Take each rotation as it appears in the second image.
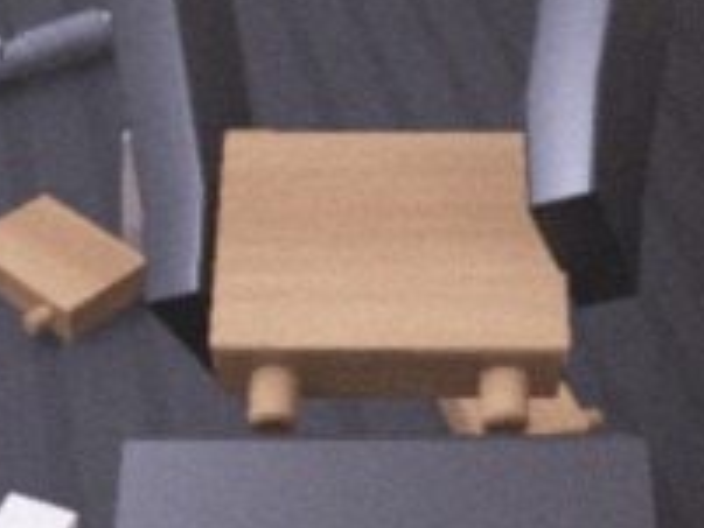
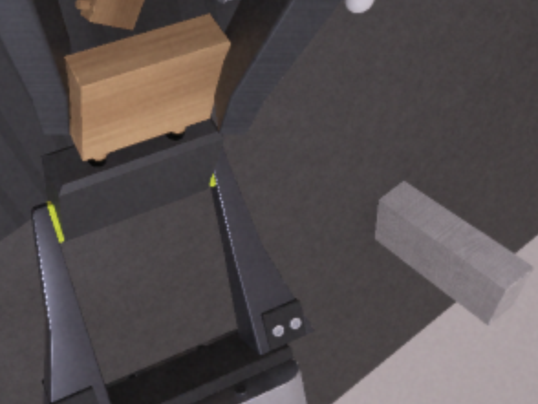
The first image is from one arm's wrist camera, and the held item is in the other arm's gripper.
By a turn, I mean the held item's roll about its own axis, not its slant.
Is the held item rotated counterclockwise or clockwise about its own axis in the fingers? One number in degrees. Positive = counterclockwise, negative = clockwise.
22

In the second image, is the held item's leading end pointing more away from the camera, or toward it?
away

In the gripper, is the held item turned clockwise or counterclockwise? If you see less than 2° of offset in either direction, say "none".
counterclockwise
